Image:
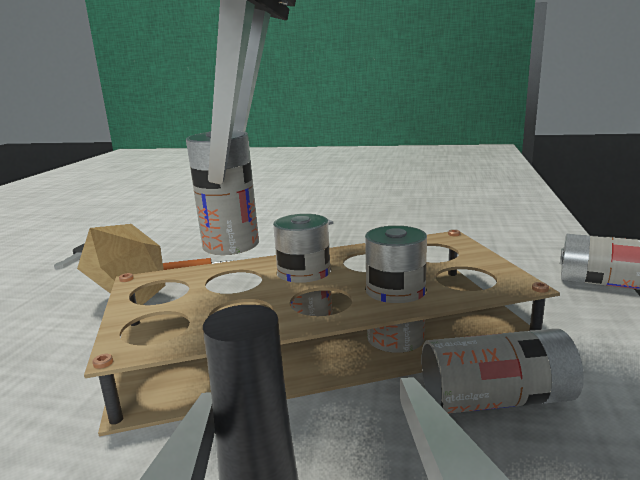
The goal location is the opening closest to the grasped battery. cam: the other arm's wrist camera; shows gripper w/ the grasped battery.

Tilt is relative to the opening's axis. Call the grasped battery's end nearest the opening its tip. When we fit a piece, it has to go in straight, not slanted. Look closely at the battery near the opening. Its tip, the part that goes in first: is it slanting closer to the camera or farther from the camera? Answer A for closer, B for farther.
B

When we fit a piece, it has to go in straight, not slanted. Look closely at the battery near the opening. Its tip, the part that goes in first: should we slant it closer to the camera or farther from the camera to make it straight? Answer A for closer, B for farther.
A

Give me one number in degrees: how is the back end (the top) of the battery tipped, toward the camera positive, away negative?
+2.2°
